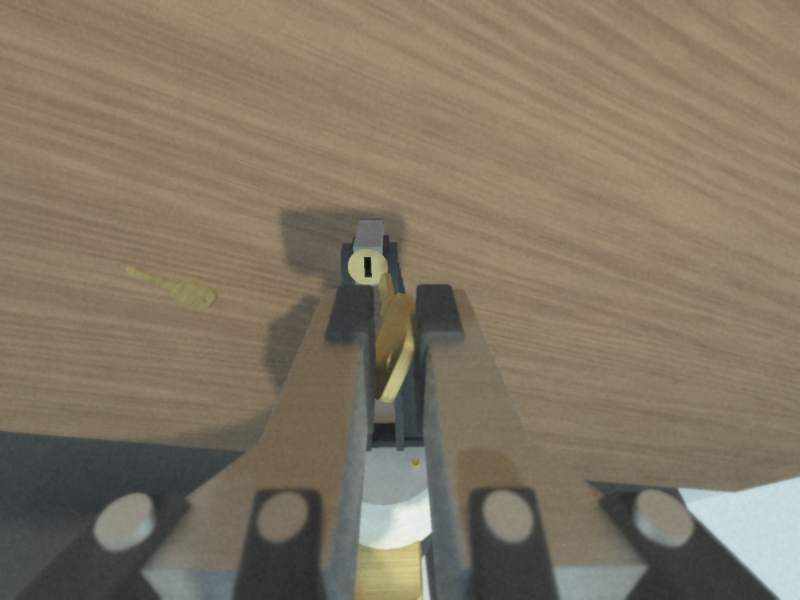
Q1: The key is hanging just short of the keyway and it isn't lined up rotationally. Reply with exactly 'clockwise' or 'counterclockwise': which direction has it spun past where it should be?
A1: clockwise
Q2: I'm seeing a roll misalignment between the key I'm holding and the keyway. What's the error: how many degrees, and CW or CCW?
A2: 20.4° CW
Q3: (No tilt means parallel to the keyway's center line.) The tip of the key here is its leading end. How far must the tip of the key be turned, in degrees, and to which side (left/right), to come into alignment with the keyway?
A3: 5.2 degrees, right
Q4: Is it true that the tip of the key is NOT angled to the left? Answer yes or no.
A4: no
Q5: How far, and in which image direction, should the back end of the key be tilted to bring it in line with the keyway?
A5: 5.2° to the left
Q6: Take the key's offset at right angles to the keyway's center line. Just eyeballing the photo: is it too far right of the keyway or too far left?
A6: It's too far right.
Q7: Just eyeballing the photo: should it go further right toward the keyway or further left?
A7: It should go further left.
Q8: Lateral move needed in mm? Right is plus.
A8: -5.2 mm
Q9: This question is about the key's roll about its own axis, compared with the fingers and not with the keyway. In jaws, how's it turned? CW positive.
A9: +20.3°
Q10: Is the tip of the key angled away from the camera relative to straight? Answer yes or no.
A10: yes
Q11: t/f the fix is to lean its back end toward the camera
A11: false
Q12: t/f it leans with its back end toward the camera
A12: true
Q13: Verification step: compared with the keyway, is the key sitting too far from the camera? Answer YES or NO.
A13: YES
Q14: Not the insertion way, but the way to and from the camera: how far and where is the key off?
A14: 1.4 mm too far from the camera
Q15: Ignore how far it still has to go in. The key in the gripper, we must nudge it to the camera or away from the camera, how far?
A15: To the camera, 1.4 mm.
